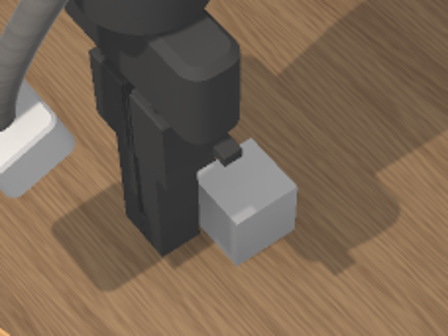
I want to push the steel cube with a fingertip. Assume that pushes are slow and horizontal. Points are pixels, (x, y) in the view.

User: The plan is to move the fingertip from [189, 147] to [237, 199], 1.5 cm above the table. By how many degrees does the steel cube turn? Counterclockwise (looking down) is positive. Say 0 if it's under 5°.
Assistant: 0
